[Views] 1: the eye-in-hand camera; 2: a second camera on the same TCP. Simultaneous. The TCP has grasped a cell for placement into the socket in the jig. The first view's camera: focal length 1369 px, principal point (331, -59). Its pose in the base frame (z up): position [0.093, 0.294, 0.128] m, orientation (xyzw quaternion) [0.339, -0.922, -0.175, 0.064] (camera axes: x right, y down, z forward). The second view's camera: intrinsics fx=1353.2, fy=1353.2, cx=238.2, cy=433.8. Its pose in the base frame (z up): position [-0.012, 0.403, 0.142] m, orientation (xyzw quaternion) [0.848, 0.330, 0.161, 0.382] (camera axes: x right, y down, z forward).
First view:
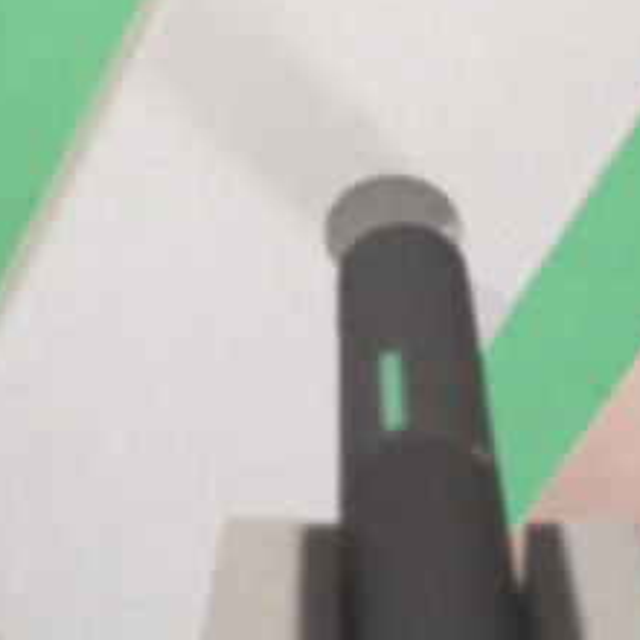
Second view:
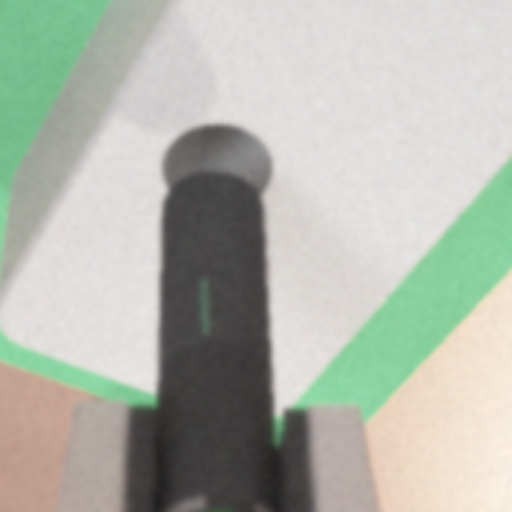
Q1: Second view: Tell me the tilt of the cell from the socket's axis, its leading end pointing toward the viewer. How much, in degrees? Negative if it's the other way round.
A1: 0
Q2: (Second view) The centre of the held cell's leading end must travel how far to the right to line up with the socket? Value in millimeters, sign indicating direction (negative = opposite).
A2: 1
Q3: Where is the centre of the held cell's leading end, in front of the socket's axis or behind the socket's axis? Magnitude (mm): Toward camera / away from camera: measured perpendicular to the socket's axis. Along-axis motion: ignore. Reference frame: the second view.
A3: 0 mm
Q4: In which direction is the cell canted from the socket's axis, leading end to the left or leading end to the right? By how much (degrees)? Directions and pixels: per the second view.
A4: 0°
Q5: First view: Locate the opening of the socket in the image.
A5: (393, 234)
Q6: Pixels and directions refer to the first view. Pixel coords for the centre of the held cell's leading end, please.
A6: (402, 276)
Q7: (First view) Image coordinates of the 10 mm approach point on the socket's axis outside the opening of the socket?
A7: (398, 308)
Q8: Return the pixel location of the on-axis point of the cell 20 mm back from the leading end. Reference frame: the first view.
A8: (417, 458)
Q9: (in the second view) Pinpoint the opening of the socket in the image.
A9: (217, 169)
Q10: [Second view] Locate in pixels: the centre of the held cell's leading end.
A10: (213, 210)
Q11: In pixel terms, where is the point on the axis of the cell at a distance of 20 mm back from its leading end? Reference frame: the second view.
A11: (215, 353)
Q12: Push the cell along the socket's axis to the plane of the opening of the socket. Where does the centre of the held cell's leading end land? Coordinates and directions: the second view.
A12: (212, 171)
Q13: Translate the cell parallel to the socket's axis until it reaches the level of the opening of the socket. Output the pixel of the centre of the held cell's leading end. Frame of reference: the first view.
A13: (399, 232)
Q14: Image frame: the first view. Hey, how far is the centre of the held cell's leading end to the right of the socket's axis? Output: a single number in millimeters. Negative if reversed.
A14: 1
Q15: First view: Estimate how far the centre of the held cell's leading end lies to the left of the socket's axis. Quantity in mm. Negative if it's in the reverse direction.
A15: -1
